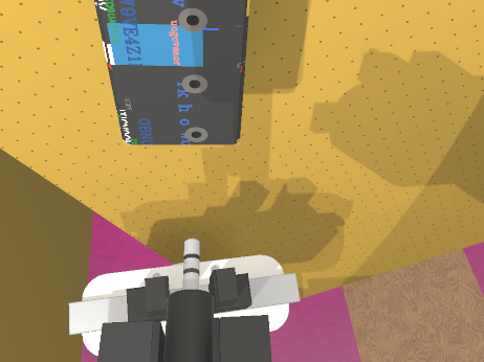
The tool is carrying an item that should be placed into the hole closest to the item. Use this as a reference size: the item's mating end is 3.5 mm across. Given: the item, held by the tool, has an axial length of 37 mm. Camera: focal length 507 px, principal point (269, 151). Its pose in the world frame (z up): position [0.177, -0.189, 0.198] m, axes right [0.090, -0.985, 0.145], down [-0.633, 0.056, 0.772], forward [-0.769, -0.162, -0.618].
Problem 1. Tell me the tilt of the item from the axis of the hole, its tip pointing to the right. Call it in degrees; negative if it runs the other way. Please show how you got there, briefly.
Tip at (192, 240)
20 mm back along its center line: (189, 326)
If it were straight, that would be at (189, 326)
The difference has a component of 0.0 px to the right
At about 4.93 px/mm, that's 0.0 / 4.93 = 0.0 mm
Its back end leans asin(0.0 / 20) = 0° that way
=> 0
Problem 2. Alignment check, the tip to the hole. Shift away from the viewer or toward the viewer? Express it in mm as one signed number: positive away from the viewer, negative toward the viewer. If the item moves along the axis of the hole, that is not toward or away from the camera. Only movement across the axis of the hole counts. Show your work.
Tip at (192, 240), hole at (192, 20)
Gap along the axis ≈ 80.3 mm
Pushed straight in, it lands at (197, 25)
Its miss has a component of 4.9 px away from the viewer
Scale that way ≈ 2.52 px/mm
Offset = 4.9 / 2.52 = 1.9 mm
=> -1.9
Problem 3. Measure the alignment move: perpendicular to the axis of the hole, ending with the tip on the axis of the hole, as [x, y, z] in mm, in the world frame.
[2.0, 1.6, -0.1]
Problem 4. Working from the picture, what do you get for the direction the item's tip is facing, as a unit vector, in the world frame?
[0.00, -0.07, -1.00]
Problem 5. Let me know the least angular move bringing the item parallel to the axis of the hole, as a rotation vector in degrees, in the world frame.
[0, 0, 0]
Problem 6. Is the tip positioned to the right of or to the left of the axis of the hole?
right
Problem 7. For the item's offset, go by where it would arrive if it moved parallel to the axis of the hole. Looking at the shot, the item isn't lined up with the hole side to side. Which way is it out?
Right
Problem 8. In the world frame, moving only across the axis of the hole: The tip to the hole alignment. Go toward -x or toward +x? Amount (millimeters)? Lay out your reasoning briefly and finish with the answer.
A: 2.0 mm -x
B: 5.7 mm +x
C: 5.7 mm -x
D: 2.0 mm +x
Move to the right ≈ -1.7 mm, along [-0.05, -1.00, 0.07]
Move away from the viewer ≈ -1.9 mm, along [-1.00, 0.05, 0.00]
x: -1.7 × -0.05 + -1.9 × -1.0 = 2.0 mm
=> D
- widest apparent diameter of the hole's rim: 13 px
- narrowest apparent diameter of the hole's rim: 11 px
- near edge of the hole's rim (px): (193, 14)
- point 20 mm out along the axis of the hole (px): (191, 60)
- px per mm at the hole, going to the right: 3.1
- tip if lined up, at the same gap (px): (184, 236)
